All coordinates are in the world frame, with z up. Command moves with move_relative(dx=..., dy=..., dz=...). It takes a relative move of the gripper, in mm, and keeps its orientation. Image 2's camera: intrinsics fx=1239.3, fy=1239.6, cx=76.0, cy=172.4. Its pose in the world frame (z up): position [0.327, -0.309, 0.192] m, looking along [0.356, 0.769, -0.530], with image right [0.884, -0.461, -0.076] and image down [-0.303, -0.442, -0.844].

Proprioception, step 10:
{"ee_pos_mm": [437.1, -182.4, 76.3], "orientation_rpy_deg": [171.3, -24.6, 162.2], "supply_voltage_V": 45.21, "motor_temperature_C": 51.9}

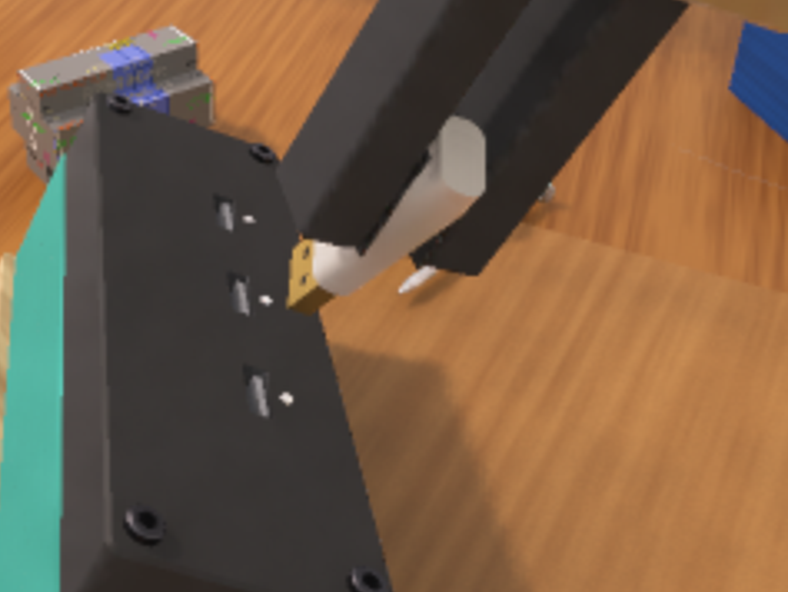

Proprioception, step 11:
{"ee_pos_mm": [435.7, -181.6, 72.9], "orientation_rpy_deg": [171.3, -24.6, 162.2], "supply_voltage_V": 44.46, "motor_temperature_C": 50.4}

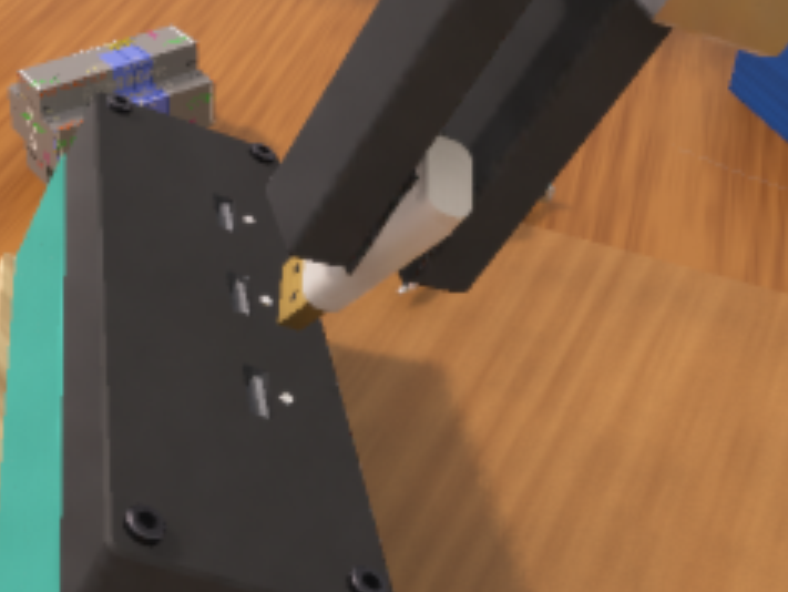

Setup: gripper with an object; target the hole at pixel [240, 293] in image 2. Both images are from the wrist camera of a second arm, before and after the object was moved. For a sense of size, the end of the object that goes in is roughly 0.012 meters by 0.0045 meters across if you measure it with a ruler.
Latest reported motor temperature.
50.4 C
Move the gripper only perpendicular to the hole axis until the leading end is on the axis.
move_relative(dx=0.8, dy=10.6, dz=2.0)
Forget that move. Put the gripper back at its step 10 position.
move_relative(dx=1.4, dy=-0.8, dz=3.4)
